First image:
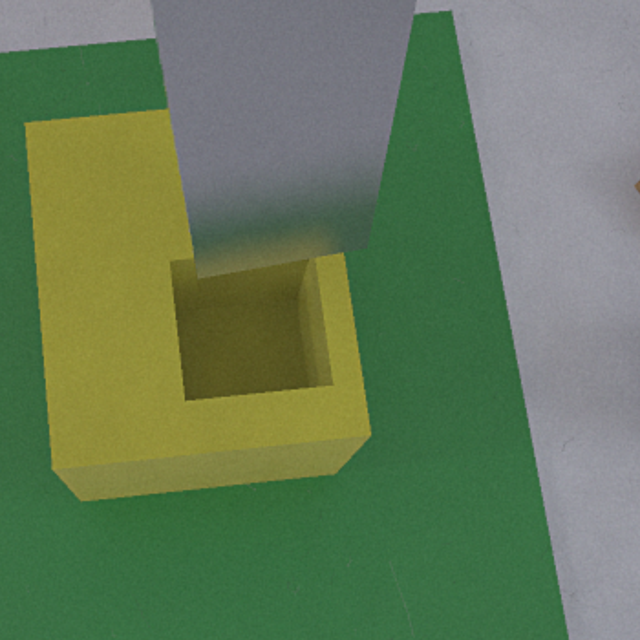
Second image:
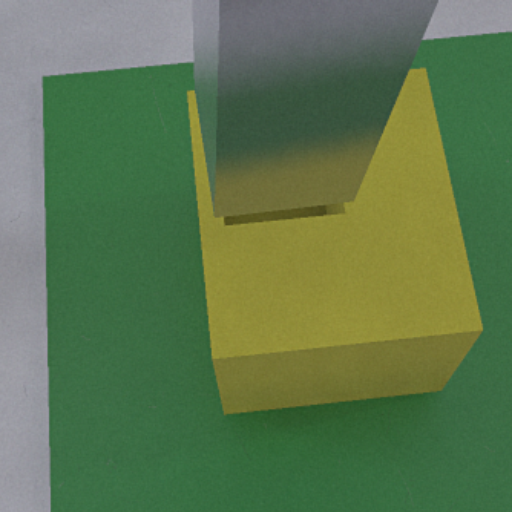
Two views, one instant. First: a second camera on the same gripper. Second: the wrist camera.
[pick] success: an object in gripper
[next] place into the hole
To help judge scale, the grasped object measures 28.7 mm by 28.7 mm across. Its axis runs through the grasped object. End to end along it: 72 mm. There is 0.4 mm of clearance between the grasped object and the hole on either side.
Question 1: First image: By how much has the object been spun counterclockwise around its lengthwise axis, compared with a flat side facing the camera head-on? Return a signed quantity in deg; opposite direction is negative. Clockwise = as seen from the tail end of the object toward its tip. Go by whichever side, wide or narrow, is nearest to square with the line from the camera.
10
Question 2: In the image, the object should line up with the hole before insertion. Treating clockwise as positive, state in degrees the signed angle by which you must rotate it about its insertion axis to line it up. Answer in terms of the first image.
+3°
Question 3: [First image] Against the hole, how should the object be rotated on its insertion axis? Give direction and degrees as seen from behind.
Clockwise 3°
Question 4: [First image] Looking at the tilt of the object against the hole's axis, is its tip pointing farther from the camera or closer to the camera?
closer
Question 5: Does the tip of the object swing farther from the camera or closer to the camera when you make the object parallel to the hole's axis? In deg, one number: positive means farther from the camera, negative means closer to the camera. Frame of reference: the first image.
5
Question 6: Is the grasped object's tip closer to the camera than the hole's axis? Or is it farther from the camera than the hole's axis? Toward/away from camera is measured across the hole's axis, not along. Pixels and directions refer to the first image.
farther
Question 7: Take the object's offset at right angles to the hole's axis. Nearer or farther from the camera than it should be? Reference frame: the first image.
farther
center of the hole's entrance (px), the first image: [250, 322]
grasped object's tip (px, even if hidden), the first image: [267, 192]
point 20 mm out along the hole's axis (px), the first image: [257, 285]
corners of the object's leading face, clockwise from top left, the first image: [178, 140], [328, 113], [361, 247], [202, 275]
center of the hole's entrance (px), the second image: [278, 167]
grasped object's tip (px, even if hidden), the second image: [273, 147]
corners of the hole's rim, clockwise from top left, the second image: [213, 123], [328, 112], [345, 213], [224, 225]
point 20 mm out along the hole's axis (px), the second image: [278, 116]
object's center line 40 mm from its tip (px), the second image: [294, 17]
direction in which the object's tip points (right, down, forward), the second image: [-0.07, 0.23, 0.97]
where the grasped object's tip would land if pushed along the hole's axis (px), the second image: [272, 217]
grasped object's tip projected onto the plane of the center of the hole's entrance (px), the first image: [256, 256]
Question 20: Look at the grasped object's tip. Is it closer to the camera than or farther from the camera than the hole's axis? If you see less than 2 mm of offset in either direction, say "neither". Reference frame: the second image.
closer
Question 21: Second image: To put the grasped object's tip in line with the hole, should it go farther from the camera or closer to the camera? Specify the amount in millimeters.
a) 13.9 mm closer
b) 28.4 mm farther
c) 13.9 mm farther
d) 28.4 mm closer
c
